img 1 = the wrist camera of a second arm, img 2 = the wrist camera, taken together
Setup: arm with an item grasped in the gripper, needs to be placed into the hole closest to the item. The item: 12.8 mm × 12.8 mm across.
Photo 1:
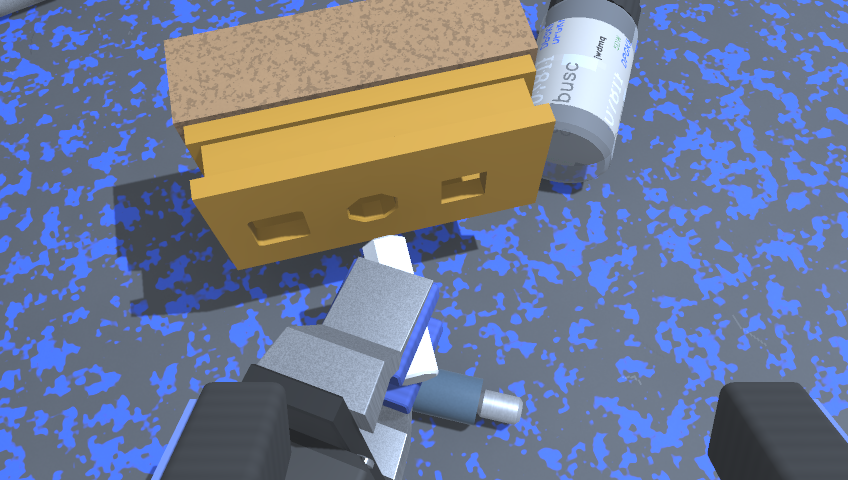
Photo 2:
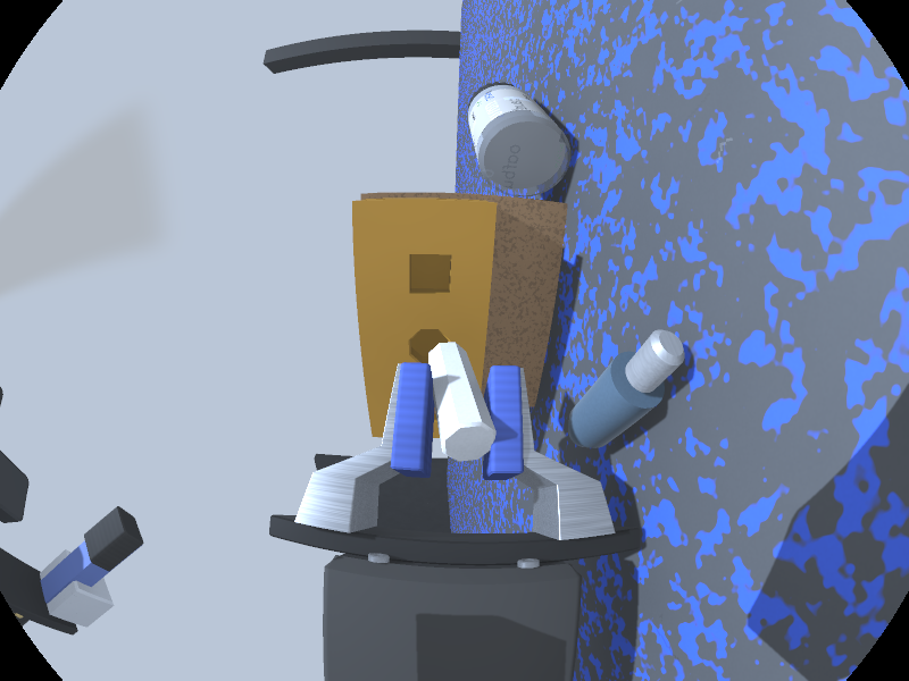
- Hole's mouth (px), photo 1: (372, 208)
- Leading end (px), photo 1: (383, 243)
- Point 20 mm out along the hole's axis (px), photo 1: (387, 268)
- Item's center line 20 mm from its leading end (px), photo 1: (398, 306)
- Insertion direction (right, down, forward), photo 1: [-0.24, -0.88, 0.42]
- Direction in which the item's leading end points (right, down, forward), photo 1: [-0.24, -0.91, 0.34]
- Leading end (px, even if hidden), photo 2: (446, 358)
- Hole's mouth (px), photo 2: (429, 347)
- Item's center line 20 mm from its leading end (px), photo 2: (455, 392)
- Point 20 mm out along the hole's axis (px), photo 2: (429, 377)
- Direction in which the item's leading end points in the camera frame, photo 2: [-0.15, -0.45, 0.88]
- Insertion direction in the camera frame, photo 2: [-0.07, -0.45, 0.89]
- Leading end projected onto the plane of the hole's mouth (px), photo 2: (445, 345)
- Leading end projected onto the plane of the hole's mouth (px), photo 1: (377, 216)

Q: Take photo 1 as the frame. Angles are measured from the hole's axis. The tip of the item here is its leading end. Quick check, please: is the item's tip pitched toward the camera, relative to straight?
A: Yes

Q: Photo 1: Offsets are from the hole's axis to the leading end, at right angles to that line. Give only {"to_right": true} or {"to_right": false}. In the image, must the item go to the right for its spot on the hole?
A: {"to_right": false}

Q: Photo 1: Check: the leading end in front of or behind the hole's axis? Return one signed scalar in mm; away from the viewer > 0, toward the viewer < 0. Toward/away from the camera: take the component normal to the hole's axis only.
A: 6.0

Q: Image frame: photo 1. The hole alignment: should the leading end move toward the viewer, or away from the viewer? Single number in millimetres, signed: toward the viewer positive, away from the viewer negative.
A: 6.0

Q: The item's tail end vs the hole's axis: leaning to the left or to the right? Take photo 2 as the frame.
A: Right
